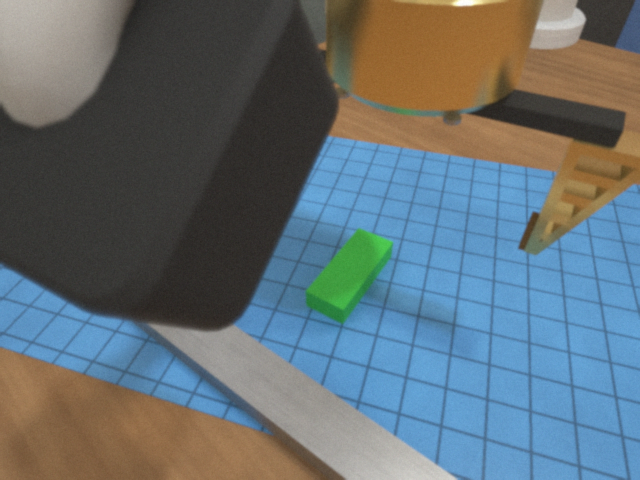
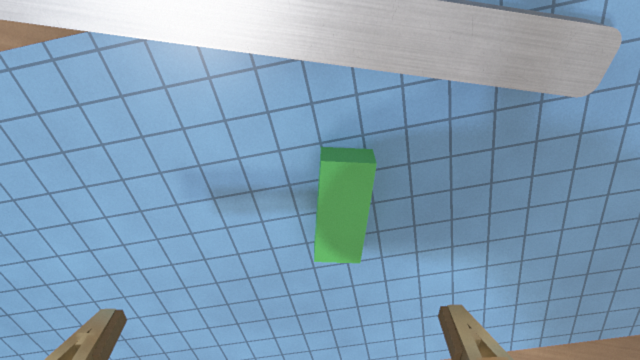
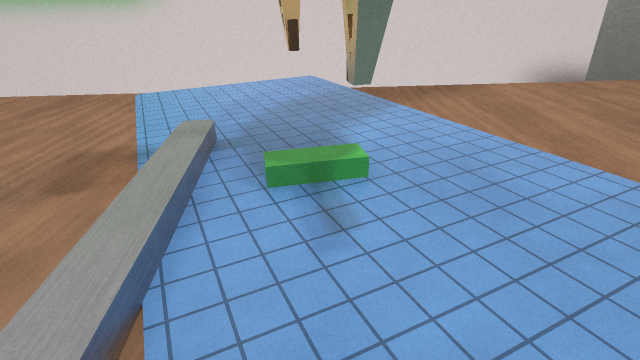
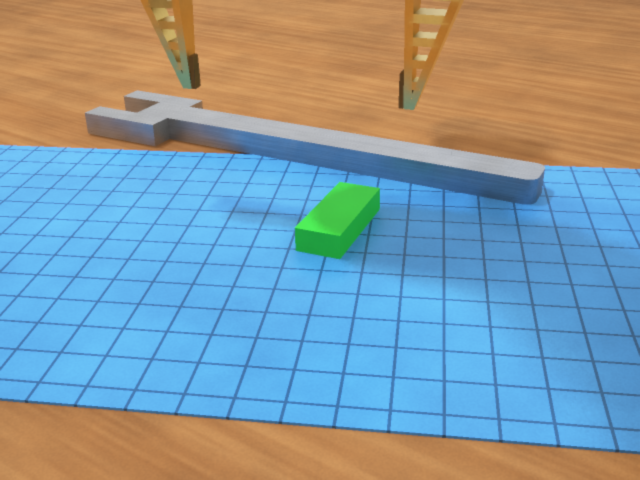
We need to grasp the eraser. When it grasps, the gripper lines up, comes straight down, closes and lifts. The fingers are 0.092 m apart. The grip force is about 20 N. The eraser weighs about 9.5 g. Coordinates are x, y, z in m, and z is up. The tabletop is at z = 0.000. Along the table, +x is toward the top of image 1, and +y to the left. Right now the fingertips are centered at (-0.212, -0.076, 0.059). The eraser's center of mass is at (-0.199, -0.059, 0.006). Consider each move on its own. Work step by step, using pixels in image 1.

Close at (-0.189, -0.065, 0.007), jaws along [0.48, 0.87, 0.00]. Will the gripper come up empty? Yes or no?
Open fingertips: (287, 227) and (450, 288)
Their height above the table: 0.007 m
Way in: clear.
The fingers overlap it by 0.004 m from their tips.
Width at the pads: 0.020 m
Once gripped, the pads press on it head-on.
Weight: about 9.5 g
Center of mass: (351, 272), 0.012 m horizontally from the middle of where it's gripped
The pads can hold that.
Answer: No

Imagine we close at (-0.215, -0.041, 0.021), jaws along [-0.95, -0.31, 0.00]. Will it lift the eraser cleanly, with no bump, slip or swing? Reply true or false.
Open fingertips: (288, 212) and (351, 360)
Their height above the table: 0.021 m
Way in: clear.
Between the pads: nothing. They close 0.010 m short of it.
Answer: false
